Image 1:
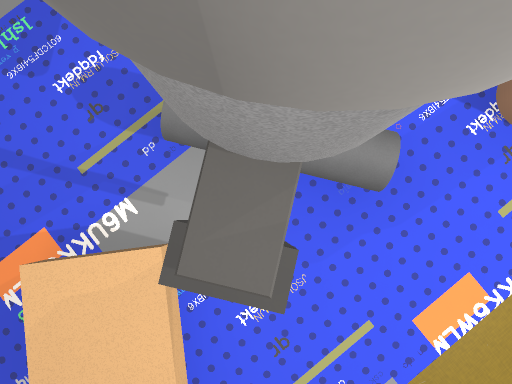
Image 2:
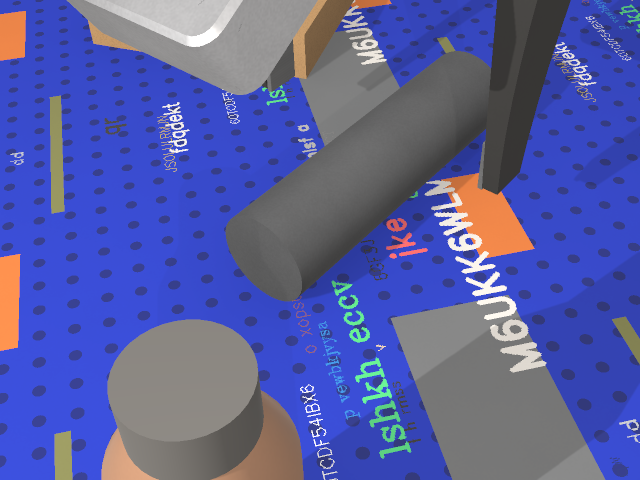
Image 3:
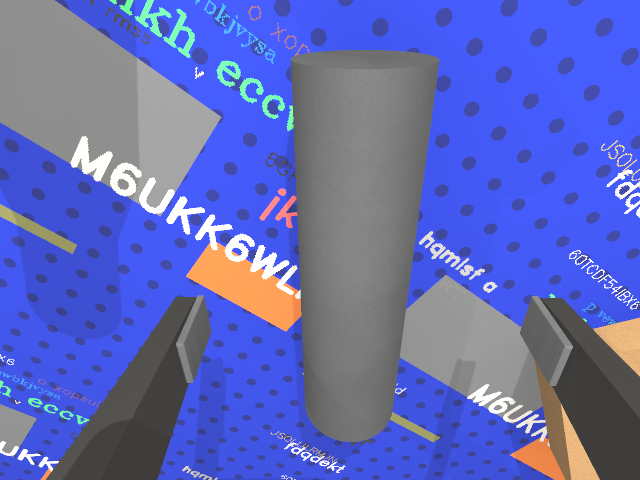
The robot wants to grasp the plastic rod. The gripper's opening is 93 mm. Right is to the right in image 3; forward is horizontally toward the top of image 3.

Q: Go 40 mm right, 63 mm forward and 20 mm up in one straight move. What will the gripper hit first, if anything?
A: Nothing
